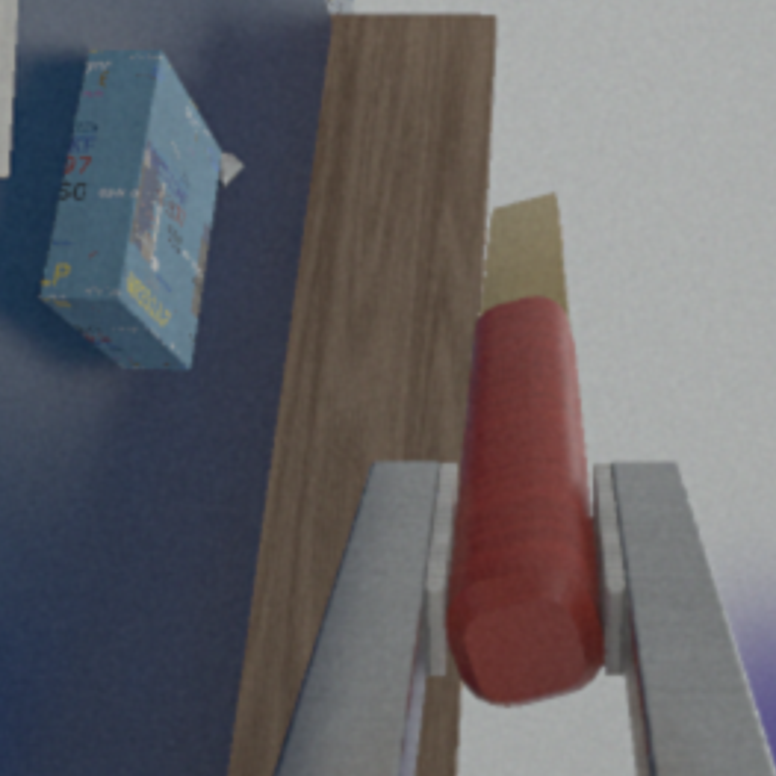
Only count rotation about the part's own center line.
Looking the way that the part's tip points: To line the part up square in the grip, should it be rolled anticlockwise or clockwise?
clockwise
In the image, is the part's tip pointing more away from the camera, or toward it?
away
